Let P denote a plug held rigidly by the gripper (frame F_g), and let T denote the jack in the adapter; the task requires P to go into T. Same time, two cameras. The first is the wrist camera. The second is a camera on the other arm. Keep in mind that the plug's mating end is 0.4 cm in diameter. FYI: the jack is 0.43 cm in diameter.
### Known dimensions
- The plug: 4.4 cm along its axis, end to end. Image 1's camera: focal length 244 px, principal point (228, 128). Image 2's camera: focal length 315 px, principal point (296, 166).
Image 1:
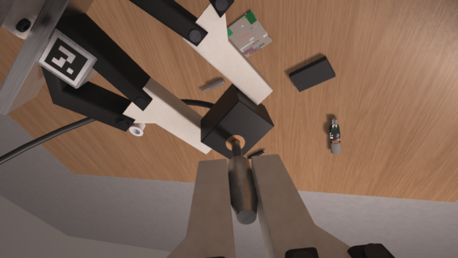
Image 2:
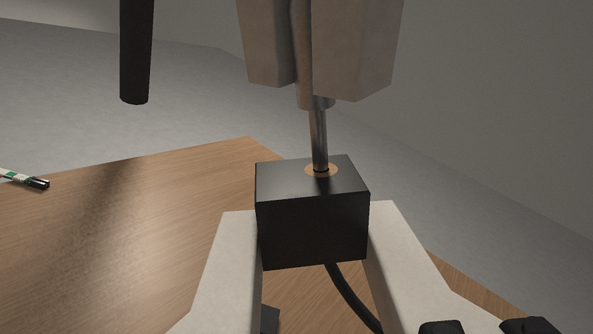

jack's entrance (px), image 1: (235, 143)
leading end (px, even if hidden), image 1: (235, 143)
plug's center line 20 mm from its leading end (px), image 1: (239, 168)
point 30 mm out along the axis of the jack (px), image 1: (245, 192)
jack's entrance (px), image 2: (321, 169)
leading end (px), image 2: (320, 168)
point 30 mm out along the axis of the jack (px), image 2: (318, 46)
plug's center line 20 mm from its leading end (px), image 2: (315, 94)
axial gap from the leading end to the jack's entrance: 0.3 mm
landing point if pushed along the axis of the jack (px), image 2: (320, 169)
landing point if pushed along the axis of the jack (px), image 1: (235, 142)
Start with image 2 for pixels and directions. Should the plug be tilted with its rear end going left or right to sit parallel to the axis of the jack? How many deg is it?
2.4° right
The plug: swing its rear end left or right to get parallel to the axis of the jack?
right
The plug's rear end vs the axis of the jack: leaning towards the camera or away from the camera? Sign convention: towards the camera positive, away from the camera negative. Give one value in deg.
7.0
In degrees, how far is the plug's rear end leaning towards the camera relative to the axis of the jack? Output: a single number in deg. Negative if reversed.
7.0
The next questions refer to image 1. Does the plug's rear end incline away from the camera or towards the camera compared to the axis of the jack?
towards
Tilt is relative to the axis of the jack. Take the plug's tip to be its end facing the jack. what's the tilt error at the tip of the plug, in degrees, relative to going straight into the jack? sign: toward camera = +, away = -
-7.3°
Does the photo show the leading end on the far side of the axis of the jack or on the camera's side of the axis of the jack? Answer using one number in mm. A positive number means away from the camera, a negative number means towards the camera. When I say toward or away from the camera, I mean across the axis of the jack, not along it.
-0.1
